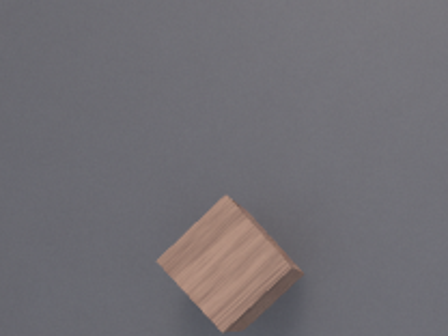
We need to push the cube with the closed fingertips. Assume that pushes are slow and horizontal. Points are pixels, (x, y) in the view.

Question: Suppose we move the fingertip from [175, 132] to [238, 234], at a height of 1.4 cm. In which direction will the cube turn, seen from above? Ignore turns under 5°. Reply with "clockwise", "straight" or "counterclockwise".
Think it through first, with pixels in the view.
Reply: In the view, it goes mostly down.
The center of mass is at [235, 267].
The push's line passes right of the center of mass.
Pushing down, right of the center of mass, turns it clockwise.
Answer: clockwise
